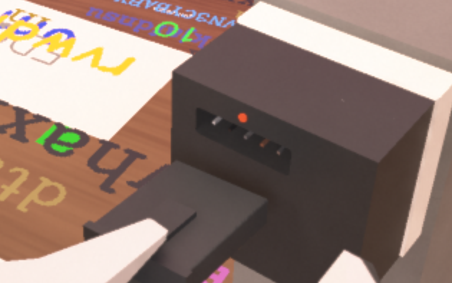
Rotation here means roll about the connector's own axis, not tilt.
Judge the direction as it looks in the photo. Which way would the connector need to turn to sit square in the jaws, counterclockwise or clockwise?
Clockwise
